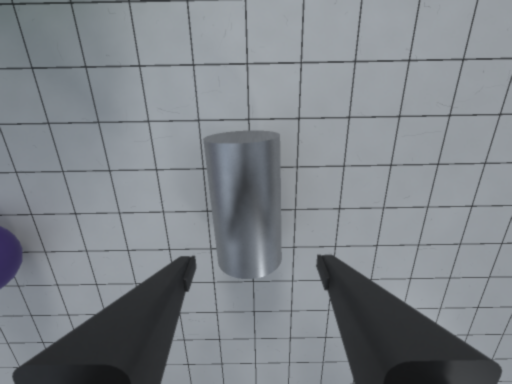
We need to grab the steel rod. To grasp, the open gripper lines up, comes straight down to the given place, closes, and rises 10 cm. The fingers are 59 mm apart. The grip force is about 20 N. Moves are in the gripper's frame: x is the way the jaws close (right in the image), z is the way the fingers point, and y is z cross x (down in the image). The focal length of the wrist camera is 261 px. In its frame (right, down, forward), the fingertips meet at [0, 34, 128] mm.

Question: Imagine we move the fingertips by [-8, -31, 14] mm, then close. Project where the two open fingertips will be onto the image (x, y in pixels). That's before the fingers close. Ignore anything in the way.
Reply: [179, 191] and [298, 190]

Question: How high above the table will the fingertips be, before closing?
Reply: 30 mm

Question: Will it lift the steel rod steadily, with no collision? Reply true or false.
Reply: false

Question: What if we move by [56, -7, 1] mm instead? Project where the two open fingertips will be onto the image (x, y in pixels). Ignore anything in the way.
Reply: [309, 247] and [431, 246]

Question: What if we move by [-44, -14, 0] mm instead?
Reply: [100, 237] and [225, 236]

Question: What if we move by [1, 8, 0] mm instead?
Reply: [200, 274] and [317, 273]

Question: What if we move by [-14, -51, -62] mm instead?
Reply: [38, 239] and [336, 236]

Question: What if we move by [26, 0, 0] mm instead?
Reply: [249, 260] and [369, 259]

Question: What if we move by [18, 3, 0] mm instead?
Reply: [233, 266] and [352, 265]

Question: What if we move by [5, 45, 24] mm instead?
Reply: [218, 296] and [310, 295]

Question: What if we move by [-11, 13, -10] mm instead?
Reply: [170, 298] and [295, 297]
